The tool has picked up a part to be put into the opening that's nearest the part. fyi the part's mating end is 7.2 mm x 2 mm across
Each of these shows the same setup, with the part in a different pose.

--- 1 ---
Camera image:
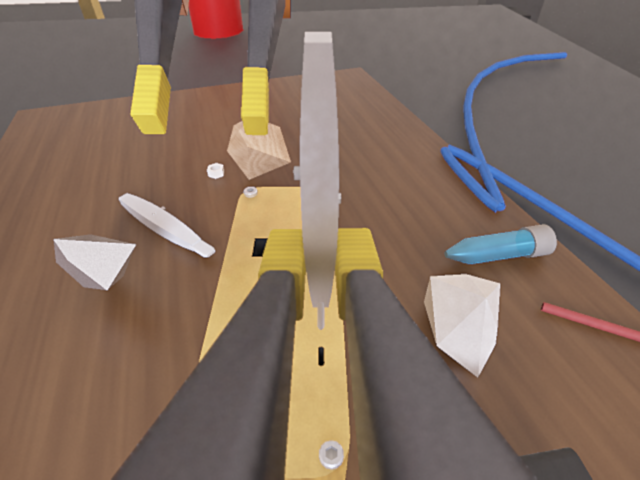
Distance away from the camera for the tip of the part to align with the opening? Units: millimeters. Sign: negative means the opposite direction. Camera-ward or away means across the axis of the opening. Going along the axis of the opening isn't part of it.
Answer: 0.0
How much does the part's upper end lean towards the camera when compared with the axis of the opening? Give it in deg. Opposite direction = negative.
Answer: 0
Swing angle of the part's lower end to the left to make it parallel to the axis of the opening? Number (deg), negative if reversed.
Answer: 0
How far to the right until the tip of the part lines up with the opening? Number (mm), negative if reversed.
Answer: 0.0
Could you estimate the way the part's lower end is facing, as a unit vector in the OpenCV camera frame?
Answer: [0.01, 0.73, 0.68]
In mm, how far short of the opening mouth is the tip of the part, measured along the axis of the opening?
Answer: 19.6 mm

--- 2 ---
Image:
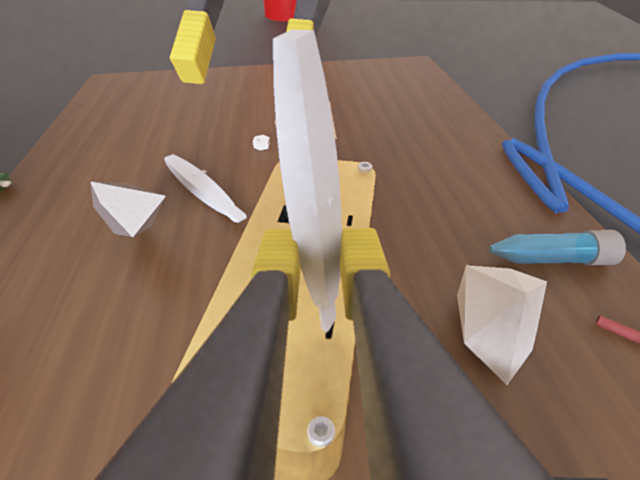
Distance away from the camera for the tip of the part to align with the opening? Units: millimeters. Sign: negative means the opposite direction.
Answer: 1.6
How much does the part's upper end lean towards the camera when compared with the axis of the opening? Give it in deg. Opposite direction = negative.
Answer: -2
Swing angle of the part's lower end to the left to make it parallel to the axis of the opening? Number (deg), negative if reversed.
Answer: 5
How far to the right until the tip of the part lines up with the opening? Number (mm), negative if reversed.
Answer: 0.2
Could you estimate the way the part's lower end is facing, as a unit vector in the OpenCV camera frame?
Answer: [0.09, 0.75, 0.65]
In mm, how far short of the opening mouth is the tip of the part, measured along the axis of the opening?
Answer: 4.8 mm

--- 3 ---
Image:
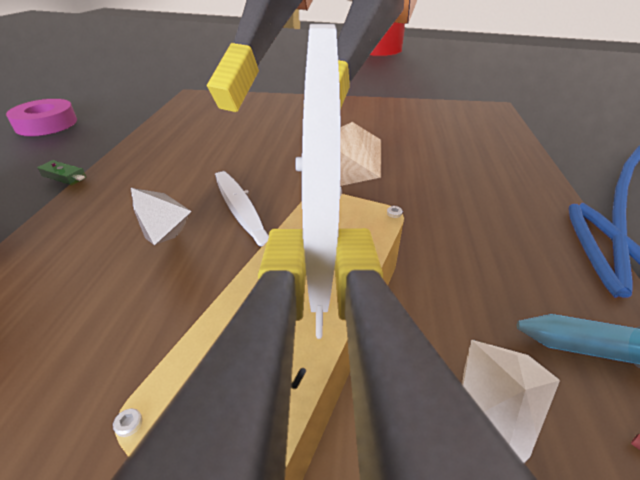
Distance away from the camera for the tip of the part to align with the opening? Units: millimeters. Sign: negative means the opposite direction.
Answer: -8.5
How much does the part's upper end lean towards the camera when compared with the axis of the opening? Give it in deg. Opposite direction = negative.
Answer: -4
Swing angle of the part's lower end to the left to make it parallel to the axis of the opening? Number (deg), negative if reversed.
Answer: -1
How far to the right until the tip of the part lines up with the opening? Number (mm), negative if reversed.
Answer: -6.4
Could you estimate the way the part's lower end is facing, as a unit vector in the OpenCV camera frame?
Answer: [-0.01, 0.81, 0.58]
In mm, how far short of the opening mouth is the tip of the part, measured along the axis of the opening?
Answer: 10.7 mm

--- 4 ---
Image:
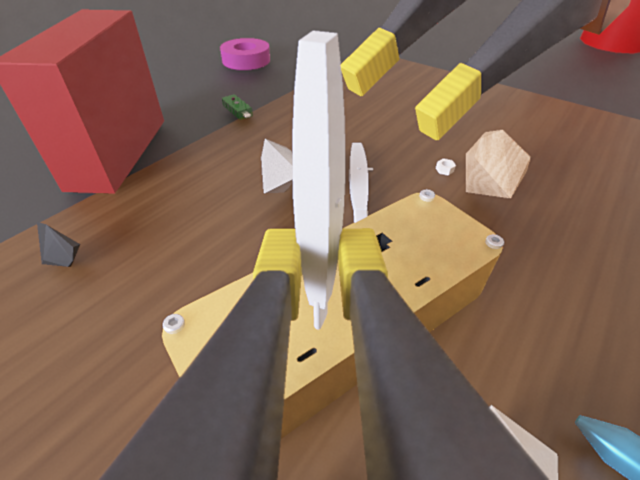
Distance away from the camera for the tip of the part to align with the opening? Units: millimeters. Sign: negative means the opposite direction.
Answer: -2.9
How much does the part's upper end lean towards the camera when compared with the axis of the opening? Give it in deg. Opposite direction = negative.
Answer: -2
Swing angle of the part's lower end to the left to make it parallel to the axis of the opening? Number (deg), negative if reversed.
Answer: 1
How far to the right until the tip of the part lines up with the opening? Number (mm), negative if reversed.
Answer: -4.4
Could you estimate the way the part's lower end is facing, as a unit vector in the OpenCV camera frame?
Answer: [0.01, 0.73, 0.68]
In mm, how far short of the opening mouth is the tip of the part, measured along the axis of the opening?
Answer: 14.4 mm

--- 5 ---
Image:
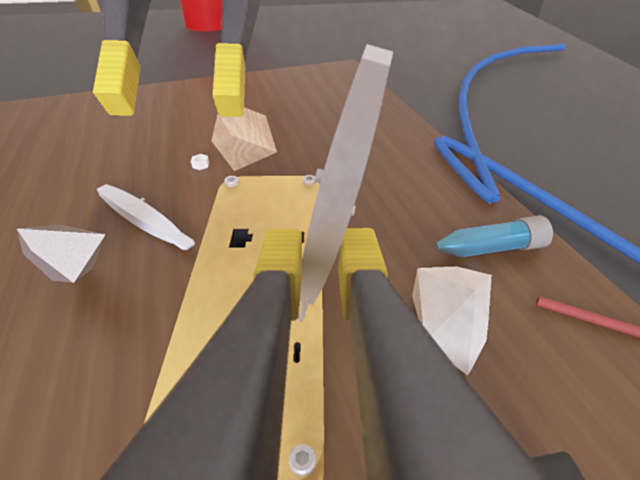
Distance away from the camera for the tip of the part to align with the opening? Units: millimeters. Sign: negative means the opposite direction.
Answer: -6.5
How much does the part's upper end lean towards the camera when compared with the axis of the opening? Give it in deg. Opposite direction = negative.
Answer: 6
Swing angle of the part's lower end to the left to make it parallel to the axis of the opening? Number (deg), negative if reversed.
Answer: -10
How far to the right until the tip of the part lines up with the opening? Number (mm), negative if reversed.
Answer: -2.5
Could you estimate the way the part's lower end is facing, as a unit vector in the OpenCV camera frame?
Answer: [-0.18, 0.65, 0.73]
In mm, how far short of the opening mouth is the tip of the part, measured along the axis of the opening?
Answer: 10.4 mm

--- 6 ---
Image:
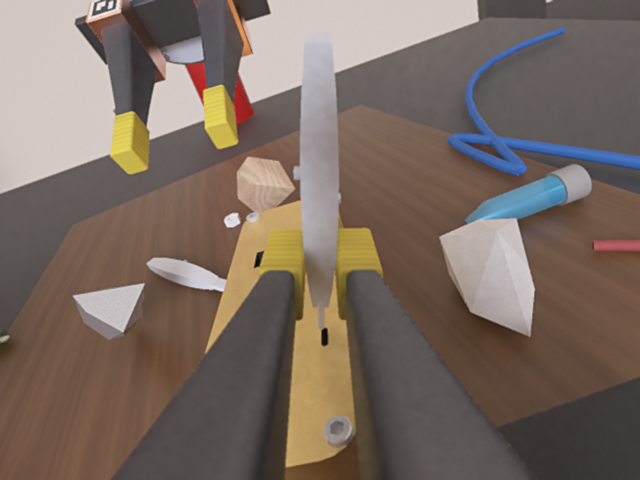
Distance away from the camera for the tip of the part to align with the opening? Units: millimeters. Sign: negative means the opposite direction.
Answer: -2.7
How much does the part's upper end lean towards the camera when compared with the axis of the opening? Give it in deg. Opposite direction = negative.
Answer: 15
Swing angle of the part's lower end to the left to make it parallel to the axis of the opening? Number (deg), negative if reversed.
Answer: -13
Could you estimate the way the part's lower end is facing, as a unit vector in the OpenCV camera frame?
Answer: [0.01, 0.73, 0.68]
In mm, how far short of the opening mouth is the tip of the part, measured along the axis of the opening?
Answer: 3.5 mm

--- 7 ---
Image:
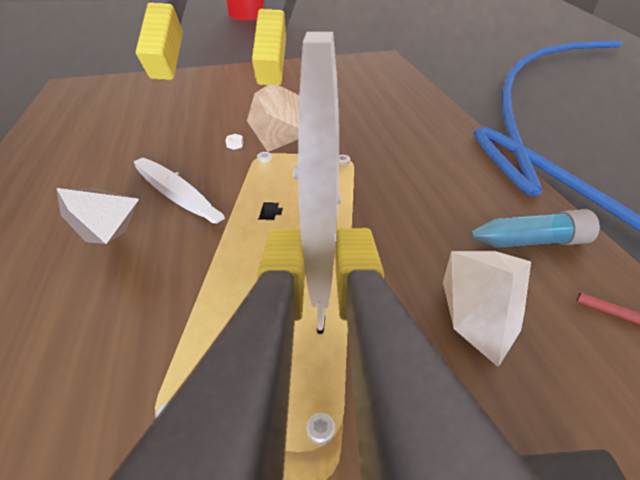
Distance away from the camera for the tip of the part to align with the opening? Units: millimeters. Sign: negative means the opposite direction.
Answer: 0.0
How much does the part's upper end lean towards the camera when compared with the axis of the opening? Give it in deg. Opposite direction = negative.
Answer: 0
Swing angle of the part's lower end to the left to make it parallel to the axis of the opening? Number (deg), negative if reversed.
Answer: 0
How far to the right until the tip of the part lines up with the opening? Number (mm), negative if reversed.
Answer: 0.0
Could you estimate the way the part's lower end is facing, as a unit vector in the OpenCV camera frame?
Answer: [0.01, 0.73, 0.68]
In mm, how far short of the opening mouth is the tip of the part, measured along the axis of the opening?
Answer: 1.0 mm

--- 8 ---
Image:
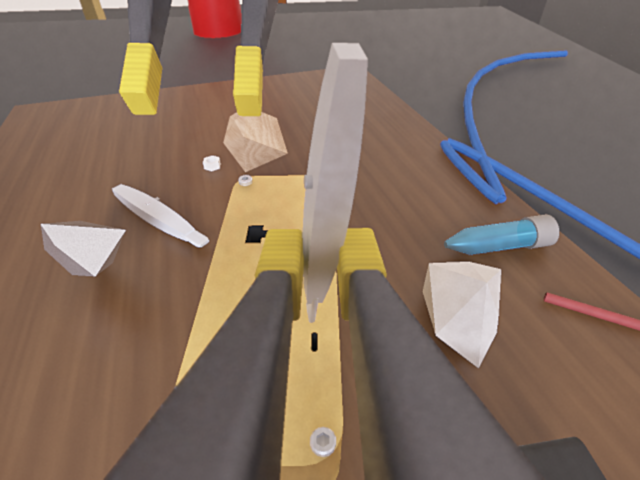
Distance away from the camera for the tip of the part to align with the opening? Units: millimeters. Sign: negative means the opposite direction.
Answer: -2.2
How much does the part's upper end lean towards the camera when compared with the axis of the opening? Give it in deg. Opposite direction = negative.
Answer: 7
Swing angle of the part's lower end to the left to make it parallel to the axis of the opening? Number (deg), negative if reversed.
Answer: -6
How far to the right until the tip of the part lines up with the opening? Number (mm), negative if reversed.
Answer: 1.0
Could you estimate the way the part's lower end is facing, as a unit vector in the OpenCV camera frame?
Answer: [-0.09, 0.66, 0.74]
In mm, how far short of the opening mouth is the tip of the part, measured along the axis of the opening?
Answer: 11.3 mm
